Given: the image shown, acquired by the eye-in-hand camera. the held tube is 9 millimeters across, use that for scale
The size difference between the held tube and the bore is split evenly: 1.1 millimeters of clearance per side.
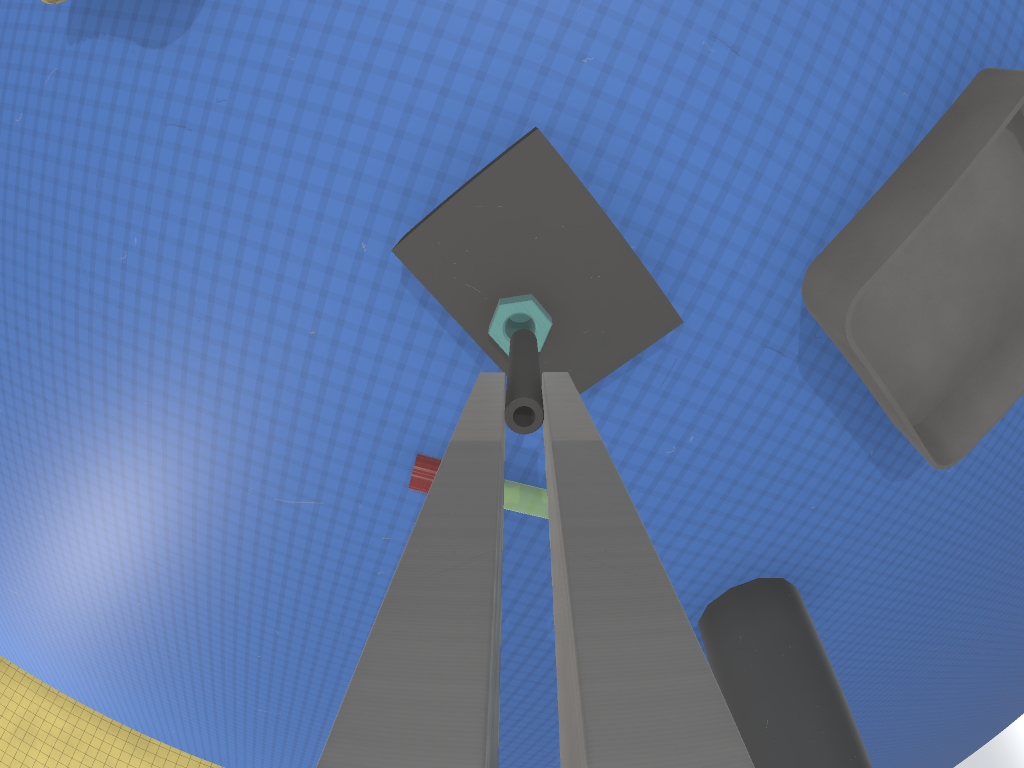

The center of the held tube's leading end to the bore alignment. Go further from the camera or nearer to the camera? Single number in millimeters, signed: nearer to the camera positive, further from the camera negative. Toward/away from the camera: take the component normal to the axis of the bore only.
-1.3

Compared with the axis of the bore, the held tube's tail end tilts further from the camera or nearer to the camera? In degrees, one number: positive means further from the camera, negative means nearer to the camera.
-9

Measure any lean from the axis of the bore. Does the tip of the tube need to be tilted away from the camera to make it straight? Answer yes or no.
no

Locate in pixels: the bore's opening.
[520, 329]

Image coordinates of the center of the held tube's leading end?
[523, 342]

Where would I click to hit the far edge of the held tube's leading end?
[523, 355]

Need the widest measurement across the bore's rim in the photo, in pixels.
31

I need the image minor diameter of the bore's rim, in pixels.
28

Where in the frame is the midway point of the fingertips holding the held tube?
[523, 386]

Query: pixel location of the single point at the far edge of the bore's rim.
[520, 343]

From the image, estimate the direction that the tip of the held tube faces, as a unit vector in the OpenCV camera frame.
[0.02, -0.35, 0.94]

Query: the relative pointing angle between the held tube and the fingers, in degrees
8

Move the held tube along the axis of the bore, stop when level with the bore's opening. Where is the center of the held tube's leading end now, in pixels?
[523, 325]

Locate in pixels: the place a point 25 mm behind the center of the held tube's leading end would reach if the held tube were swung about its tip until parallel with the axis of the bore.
[524, 376]
